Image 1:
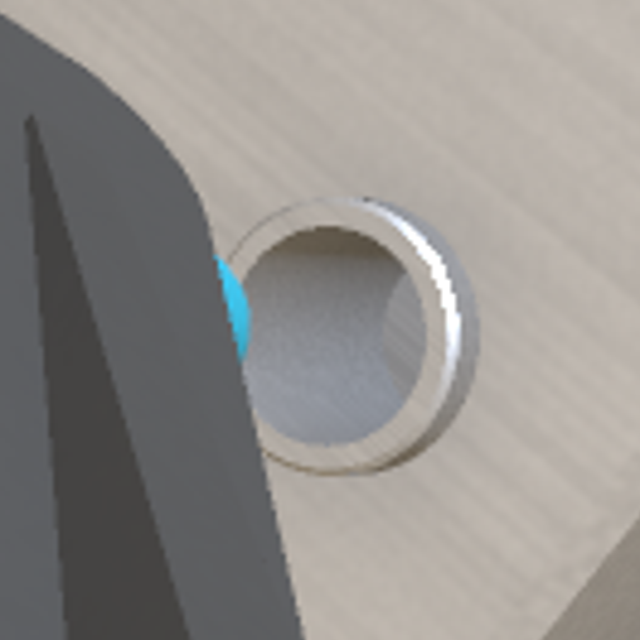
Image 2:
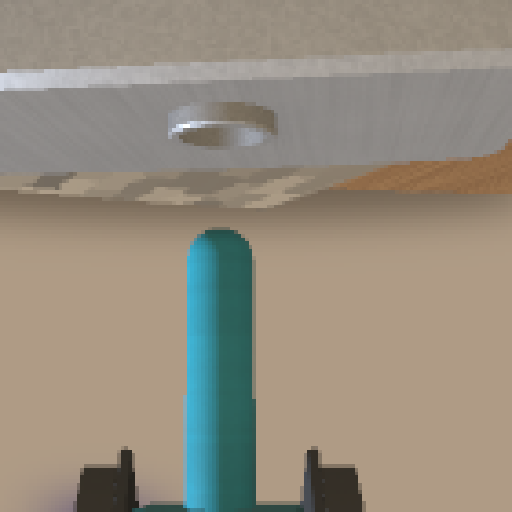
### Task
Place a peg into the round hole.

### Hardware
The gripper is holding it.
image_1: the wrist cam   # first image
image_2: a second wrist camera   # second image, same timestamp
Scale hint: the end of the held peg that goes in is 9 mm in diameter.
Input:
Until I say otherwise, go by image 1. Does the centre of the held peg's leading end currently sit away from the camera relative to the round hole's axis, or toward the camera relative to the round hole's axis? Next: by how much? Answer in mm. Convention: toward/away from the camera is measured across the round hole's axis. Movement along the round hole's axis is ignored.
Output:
0 mm
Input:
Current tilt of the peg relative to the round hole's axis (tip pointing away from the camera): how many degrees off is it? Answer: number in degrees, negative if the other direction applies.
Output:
4
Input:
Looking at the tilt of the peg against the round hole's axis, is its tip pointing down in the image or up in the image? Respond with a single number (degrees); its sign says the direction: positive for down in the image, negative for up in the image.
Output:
-4
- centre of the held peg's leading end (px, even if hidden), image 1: [198, 320]
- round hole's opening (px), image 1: [325, 336]
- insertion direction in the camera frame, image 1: [0.60, -0.02, 0.80]
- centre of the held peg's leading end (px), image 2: [220, 229]
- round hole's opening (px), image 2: [222, 137]
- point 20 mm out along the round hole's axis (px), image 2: [222, 282]
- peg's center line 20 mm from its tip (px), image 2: [220, 376]
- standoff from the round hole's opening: 13 mm
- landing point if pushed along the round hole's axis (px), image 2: [220, 139]
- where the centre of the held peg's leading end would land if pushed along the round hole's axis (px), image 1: [319, 321]
